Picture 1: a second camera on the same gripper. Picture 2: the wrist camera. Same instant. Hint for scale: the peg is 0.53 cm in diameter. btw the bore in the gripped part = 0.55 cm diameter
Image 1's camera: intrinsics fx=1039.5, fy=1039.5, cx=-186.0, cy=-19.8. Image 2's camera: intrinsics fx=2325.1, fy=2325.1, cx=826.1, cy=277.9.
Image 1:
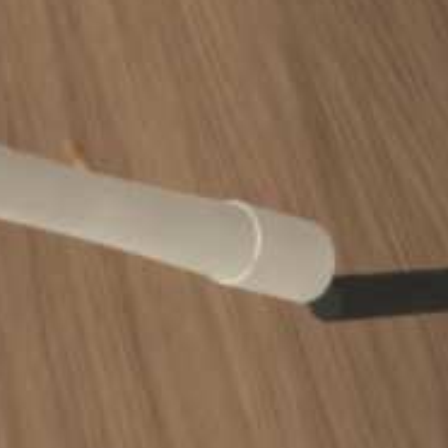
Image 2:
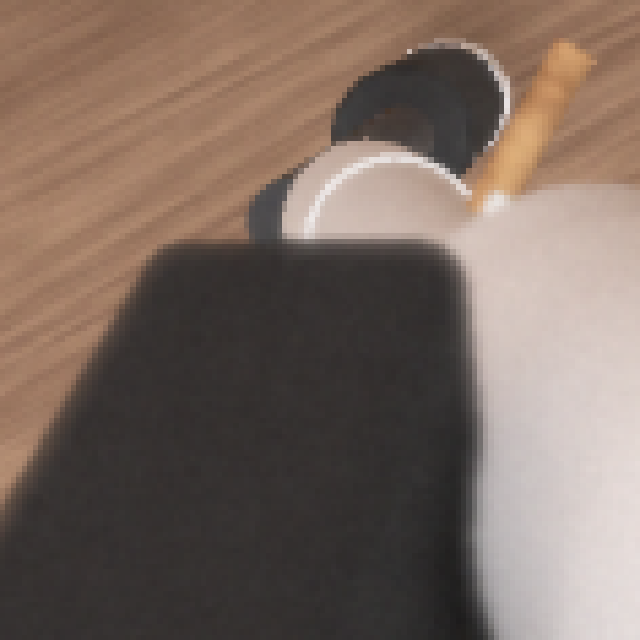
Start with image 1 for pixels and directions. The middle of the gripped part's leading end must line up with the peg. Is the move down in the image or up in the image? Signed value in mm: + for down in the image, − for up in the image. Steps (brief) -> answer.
Leading end at (303, 261), peg at (323, 299)
Gap along the axis ≈ 2.7 mm
Pushed straight on, it lands at (321, 260)
Its miss has a component of 39.7 px up in the image
Scale that way ≈ 8.89 px/mm
Offset = 39.7 / 8.89 = 4.5 mm
So: 4.5
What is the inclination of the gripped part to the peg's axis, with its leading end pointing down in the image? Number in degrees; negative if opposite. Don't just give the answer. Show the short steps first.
Leading end at (303, 261)
30 mm back along its center line: (95, 207)
If it were straight, that would be at (87, 275)
The difference has a component of 67.1 px up in the image
At about 9.49 px/mm, that's 67.1 / 9.49 = 7.1 mm
Its back end leans asin(7.1 / 30) = 14° that way, so its leading end points down in the image
So: 14
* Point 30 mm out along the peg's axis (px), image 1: (109, 316)
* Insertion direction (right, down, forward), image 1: [0.94, 0.04, 0.33]
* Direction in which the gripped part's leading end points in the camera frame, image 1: [0.91, 0.28, 0.31]
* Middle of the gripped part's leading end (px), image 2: (367, 222)
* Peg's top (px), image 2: (293, 223)
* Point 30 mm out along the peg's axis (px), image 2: (193, 301)
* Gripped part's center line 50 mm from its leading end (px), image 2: (546, 364)
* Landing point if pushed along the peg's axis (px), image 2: (372, 217)
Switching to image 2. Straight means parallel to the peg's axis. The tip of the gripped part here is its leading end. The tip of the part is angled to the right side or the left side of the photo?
It is angled to the left side.
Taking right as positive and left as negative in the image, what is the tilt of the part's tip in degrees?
-14°
